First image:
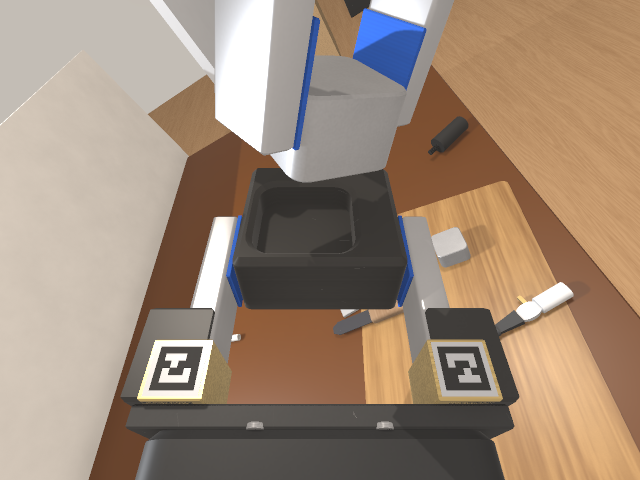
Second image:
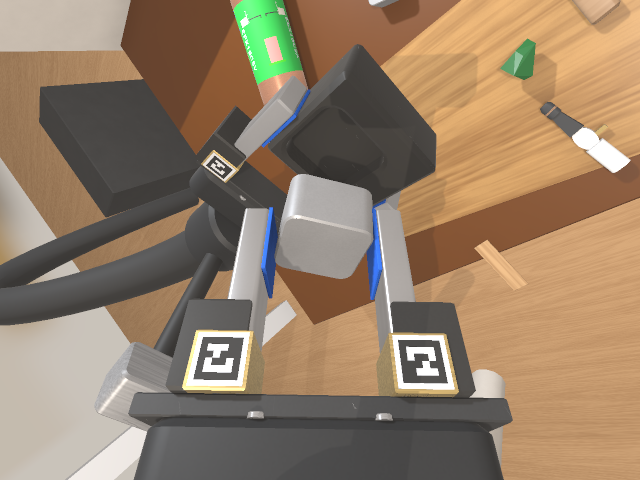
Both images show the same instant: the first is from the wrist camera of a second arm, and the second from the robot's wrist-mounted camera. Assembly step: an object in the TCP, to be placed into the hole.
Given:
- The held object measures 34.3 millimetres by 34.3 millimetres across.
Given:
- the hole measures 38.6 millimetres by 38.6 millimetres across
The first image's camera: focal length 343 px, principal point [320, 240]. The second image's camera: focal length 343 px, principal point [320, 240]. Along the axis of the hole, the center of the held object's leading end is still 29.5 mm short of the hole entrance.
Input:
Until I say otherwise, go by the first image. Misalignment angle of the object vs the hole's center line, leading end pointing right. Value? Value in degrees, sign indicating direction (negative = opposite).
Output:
-8
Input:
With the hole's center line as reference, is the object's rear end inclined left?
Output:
no
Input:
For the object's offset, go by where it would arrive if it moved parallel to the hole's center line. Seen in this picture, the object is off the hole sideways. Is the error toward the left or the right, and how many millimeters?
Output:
Toward the right, 6 mm
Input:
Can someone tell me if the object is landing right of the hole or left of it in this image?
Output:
It's landing right of it.
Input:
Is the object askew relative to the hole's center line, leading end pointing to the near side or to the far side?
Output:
near side
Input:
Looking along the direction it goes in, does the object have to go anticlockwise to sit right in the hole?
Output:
No
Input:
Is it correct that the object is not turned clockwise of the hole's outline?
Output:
Yes
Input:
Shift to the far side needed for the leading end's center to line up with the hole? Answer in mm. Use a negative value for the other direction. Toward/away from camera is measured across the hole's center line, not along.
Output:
3
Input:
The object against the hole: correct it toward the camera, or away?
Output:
away
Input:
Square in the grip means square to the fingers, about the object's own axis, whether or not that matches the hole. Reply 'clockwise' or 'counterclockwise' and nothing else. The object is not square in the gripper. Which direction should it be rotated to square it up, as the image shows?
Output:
counterclockwise
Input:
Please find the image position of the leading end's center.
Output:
[319, 150]
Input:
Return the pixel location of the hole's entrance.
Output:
[304, 213]
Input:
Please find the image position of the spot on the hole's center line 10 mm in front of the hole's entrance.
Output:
[303, 193]
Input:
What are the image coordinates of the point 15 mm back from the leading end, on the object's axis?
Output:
[326, 103]
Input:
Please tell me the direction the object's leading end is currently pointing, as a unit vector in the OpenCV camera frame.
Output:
[-0.13, 0.75, 0.65]
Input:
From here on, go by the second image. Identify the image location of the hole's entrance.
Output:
[332, 156]
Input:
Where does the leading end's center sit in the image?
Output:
[324, 208]
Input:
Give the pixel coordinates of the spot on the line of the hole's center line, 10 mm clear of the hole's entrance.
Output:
[328, 169]
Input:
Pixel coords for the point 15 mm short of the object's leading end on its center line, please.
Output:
[322, 234]
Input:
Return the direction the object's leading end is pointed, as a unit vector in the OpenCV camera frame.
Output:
[0.07, -0.78, 0.63]
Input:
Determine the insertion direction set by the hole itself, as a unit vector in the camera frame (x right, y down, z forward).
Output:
[0.23, -0.74, 0.63]
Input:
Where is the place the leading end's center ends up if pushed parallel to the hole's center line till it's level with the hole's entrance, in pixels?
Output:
[337, 167]
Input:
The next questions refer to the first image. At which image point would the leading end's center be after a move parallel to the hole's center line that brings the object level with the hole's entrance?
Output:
[319, 217]
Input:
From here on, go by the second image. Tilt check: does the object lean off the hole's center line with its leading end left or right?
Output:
left
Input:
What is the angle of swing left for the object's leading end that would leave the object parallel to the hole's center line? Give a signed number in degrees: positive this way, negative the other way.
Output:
-9
